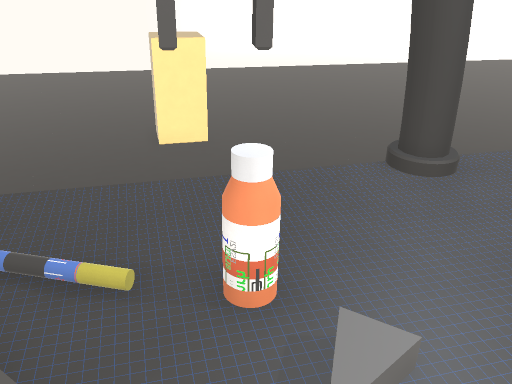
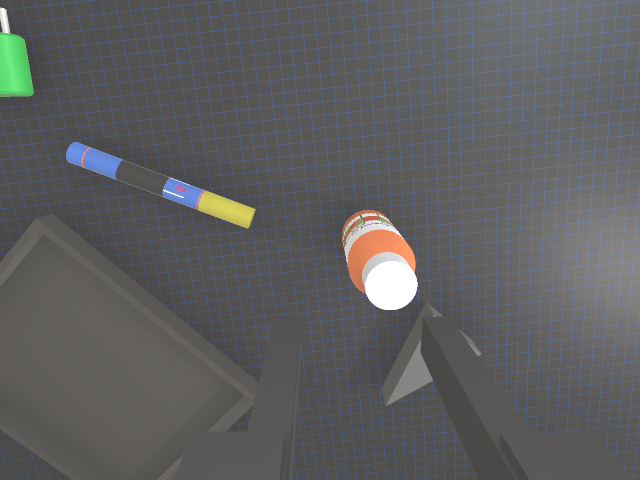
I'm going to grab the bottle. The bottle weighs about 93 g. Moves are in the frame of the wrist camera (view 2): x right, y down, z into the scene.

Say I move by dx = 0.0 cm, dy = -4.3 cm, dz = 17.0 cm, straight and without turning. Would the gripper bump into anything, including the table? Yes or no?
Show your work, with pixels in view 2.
Path of the gripper's tip: [361, 332] to [339, 230]
Height above the table: 17.9 cm to 0.4 cm
After 6.4 cm, a finger hits the bottle at [407, 287].
Answer: Yes

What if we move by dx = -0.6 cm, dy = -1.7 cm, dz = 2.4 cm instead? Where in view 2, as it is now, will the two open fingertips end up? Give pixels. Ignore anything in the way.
[291, 280] and [395, 281]

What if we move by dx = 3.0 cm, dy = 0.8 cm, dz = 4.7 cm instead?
[365, 326] and [457, 327]

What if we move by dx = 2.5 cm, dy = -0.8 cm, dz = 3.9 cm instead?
[357, 298] and [453, 298]

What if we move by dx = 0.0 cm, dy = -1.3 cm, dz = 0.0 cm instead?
[301, 298] and [420, 299]

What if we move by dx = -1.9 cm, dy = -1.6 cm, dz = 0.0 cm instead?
[253, 291] and [372, 291]

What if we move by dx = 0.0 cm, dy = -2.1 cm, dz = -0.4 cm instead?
[301, 278] and [422, 279]

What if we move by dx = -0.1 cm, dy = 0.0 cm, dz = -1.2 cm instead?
[297, 339] and [425, 339]

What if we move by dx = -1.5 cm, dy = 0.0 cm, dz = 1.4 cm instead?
[267, 324] and [377, 325]
